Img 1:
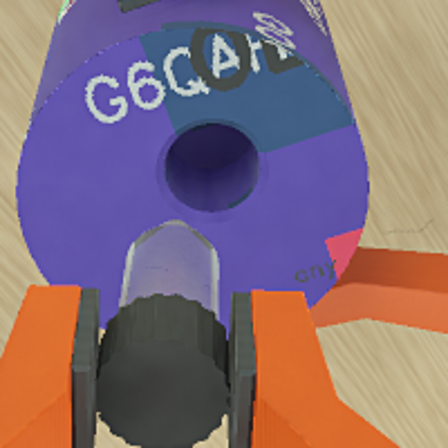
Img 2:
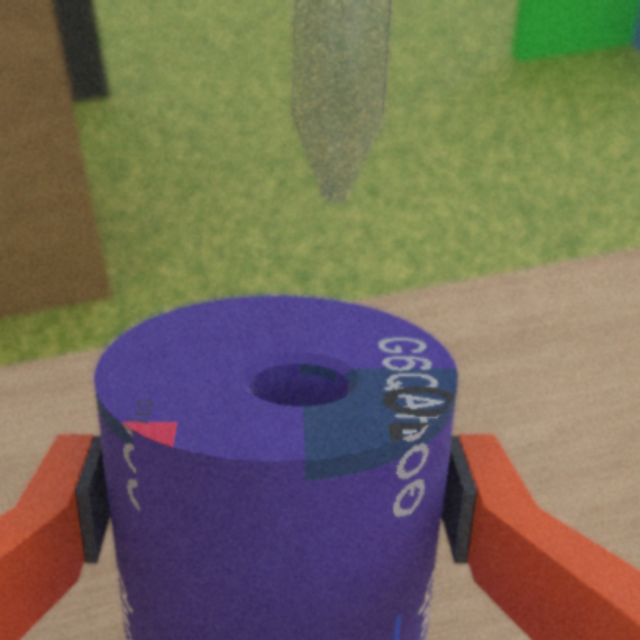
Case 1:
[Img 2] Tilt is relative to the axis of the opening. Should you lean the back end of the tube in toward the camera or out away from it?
toward
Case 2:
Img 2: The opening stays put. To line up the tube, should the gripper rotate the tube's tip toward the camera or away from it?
Rotate the tip 2° away from the camera.
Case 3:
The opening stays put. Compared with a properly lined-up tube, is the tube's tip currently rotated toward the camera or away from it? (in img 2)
The tip is rotated 2° toward the camera.
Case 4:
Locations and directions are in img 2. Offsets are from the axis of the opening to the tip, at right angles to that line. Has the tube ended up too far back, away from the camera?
Yes
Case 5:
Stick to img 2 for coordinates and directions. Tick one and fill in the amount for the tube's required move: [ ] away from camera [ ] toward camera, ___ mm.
Toward camera, 4.8 mm
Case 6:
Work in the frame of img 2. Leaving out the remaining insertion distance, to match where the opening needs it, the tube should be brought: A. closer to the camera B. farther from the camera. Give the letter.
A
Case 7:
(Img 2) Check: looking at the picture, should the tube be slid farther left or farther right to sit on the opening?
Farther left
